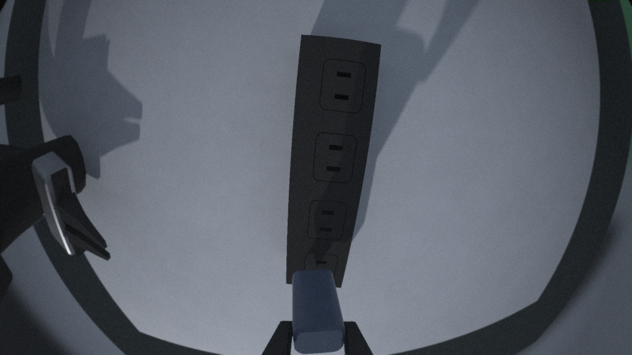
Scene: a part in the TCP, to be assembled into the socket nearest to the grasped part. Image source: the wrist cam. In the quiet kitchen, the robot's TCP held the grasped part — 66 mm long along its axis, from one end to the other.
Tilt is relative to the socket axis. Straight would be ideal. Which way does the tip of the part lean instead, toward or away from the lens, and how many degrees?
Away from the lens, 4°

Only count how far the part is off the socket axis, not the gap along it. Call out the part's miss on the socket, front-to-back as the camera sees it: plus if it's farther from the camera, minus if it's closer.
-5.4 mm

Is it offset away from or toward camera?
Toward

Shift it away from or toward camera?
Away

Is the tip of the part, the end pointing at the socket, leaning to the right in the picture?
No

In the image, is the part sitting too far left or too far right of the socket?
Left

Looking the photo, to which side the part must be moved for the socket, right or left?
Right

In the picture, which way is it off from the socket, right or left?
left
